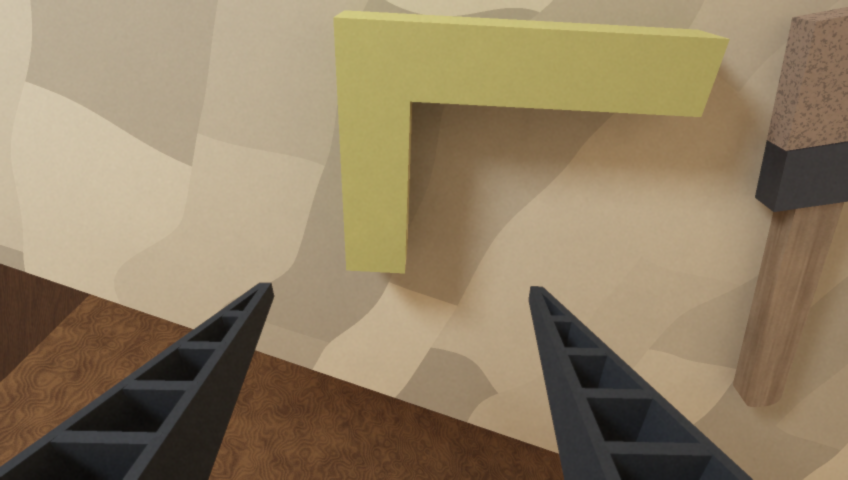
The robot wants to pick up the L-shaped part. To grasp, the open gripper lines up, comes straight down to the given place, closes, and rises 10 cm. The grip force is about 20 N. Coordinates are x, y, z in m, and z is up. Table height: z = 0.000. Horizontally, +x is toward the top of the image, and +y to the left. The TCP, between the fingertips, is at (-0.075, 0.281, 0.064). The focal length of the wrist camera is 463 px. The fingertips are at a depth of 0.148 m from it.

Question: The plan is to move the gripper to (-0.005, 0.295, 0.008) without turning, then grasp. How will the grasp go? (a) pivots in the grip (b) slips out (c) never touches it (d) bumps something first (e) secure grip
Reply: d

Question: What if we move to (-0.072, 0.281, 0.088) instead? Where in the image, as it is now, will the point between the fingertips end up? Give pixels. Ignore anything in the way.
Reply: (394, 336)

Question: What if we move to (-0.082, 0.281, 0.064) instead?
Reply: (401, 307)

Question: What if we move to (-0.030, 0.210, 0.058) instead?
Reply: (653, 152)
